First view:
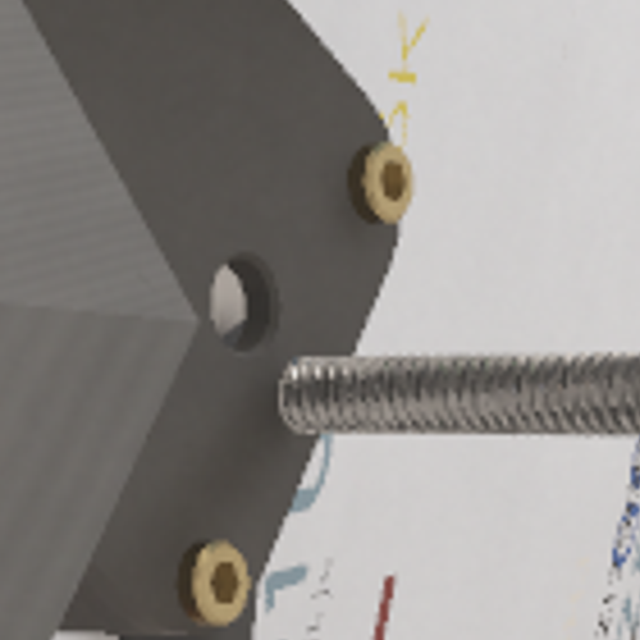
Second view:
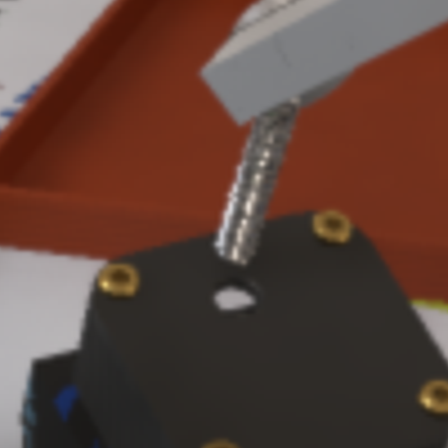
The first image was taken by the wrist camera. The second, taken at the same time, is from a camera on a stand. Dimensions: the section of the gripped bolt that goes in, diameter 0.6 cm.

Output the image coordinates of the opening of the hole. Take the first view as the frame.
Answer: (246, 305)

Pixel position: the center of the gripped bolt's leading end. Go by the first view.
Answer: (299, 394)

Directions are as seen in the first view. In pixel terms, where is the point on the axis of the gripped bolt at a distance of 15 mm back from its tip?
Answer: (475, 394)

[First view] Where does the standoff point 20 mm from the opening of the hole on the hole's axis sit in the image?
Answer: (484, 282)

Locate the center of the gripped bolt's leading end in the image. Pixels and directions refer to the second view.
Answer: (235, 249)

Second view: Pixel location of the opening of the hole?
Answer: (237, 294)

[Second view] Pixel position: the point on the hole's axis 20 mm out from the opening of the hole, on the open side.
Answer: (263, 205)

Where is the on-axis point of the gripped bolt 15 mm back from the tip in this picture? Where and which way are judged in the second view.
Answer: (256, 180)

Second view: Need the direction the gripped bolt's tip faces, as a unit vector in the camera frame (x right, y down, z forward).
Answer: [-0.19, 0.59, 0.78]

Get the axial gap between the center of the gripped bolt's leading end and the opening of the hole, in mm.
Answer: 1.2

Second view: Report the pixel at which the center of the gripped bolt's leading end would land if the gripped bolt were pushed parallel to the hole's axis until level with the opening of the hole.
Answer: (233, 254)

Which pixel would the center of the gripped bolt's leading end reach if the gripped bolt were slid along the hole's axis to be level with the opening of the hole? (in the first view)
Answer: (286, 395)

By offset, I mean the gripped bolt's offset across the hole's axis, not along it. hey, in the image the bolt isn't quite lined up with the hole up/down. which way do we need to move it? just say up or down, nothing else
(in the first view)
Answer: up

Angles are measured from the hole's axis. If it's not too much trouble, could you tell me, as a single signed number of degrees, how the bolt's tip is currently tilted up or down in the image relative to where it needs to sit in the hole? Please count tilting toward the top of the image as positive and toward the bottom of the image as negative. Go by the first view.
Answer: +2.9°

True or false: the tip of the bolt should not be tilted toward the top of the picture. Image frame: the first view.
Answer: True

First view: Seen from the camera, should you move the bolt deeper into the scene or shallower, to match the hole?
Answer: Shallower

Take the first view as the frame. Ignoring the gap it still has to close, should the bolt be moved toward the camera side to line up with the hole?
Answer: Yes

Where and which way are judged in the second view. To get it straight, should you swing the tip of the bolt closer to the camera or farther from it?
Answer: farther

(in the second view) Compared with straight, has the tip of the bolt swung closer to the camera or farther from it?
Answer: closer
